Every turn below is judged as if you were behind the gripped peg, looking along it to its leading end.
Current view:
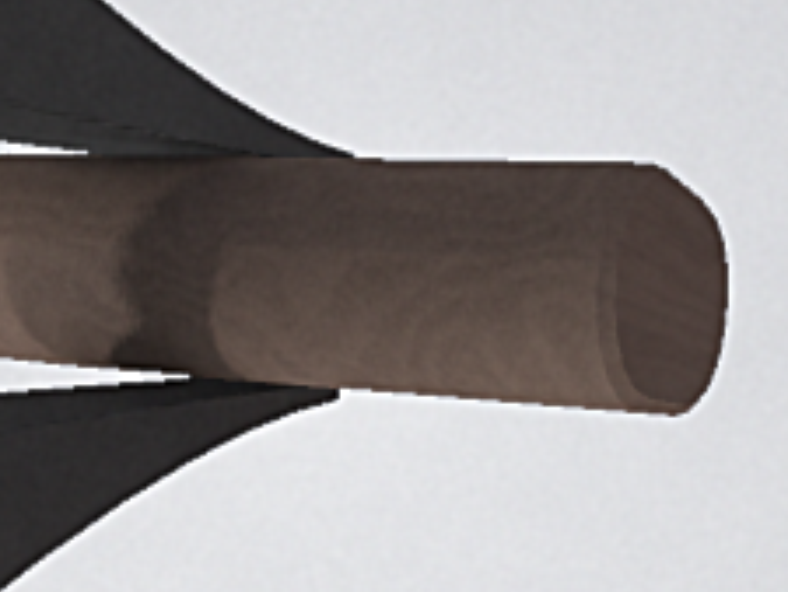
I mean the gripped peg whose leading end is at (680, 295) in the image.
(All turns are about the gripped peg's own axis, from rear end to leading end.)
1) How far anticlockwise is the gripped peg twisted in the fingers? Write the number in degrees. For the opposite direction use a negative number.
10
